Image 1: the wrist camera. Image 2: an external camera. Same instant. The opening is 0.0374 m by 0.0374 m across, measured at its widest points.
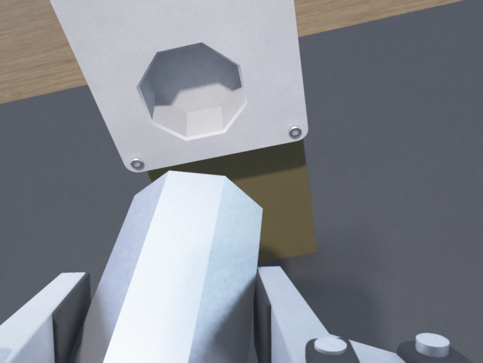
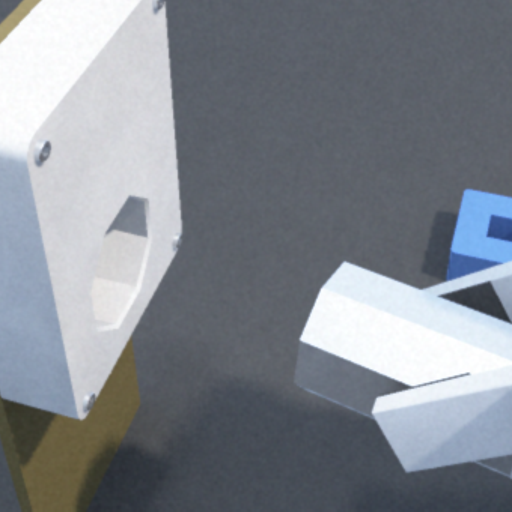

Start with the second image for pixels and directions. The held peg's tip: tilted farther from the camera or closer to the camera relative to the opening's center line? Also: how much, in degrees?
farther, 7°
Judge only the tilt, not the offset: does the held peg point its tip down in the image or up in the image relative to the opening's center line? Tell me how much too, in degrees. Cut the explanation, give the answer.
up, 8°
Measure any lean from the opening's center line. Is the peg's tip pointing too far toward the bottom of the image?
No
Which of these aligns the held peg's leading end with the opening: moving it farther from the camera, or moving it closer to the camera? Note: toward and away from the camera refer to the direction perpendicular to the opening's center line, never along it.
closer
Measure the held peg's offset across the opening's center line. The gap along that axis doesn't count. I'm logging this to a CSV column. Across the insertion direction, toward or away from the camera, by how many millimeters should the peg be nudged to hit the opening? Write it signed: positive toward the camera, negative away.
5.0
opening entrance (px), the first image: (193, 95)
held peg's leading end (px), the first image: (198, 220)
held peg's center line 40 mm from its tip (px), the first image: (167, 350)
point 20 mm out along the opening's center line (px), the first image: (193, 124)
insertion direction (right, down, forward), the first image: [-0.07, -0.64, 0.76]
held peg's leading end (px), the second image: (325, 326)
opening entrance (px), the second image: (123, 263)
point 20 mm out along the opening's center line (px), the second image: (188, 278)
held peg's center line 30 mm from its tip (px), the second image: (424, 366)
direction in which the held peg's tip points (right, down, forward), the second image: [-0.89, -0.30, 0.34]
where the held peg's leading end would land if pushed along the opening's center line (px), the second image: (125, 277)
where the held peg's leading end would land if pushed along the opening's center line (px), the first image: (197, 109)
